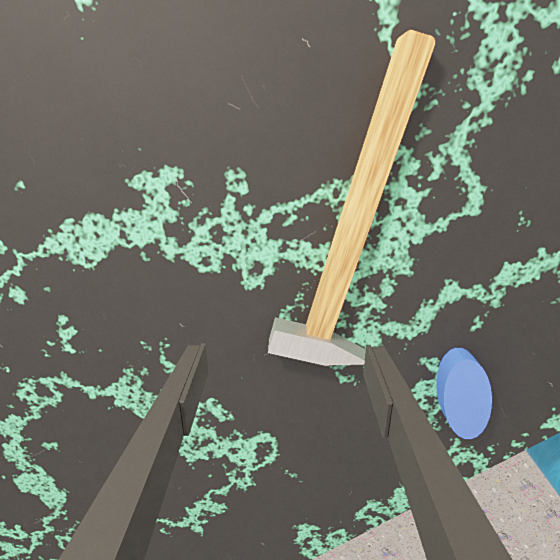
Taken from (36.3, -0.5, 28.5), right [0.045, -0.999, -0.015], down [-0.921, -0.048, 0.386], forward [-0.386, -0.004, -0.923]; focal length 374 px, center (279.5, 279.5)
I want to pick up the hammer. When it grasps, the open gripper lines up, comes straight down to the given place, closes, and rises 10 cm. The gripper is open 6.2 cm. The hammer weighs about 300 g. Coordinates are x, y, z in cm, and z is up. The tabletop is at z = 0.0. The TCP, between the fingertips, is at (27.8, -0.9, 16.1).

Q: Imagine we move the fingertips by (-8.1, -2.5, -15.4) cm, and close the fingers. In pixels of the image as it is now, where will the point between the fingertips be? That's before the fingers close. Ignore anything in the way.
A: (310, 336)

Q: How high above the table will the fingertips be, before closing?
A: 0.7 cm

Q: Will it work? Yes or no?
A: No

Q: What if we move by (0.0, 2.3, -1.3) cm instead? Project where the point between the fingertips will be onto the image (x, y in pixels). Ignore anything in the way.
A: (231, 339)

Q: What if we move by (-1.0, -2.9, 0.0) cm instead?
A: (354, 383)

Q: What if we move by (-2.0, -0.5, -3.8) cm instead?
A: (293, 349)

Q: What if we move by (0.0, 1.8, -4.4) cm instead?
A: (249, 307)
